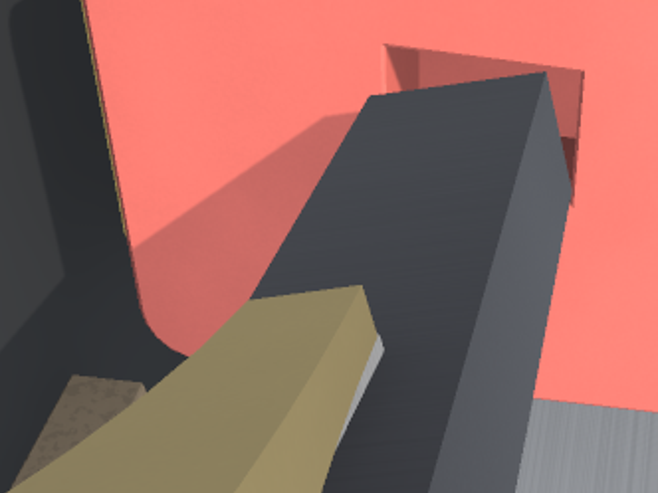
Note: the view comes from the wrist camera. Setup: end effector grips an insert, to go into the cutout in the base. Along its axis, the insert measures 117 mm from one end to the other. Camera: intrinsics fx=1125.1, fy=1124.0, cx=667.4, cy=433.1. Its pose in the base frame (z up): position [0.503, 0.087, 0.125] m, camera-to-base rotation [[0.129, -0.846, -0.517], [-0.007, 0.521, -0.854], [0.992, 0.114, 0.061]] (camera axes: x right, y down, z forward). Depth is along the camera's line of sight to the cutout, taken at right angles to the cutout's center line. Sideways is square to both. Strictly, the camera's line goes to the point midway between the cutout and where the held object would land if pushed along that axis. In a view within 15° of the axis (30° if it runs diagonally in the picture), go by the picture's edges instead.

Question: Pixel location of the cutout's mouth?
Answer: (481, 129)

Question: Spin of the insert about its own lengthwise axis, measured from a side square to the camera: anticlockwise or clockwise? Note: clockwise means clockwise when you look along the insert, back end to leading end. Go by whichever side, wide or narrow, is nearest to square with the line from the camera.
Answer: Anticlockwise

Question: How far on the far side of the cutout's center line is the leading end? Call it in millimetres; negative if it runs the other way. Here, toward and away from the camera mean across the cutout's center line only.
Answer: 0

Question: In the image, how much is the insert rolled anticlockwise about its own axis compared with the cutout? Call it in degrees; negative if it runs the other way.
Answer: 16

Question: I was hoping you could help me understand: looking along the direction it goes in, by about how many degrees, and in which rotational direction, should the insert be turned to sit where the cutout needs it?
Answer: 16° clockwise

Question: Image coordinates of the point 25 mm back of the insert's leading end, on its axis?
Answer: (450, 207)

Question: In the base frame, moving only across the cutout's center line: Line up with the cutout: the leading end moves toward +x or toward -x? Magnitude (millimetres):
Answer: 1 mm -x

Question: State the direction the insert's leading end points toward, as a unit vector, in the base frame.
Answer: [0.12, -0.99, 0.00]

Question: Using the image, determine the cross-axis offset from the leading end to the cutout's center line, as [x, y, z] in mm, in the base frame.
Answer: [-0.5, -0.1, 0.2]

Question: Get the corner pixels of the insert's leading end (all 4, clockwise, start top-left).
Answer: (369, 95), (546, 71), (572, 190), (406, 211)

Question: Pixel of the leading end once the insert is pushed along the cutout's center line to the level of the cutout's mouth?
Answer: (480, 126)

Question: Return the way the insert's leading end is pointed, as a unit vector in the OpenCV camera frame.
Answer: [0.02, -0.62, 0.78]

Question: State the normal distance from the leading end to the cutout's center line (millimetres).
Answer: 1
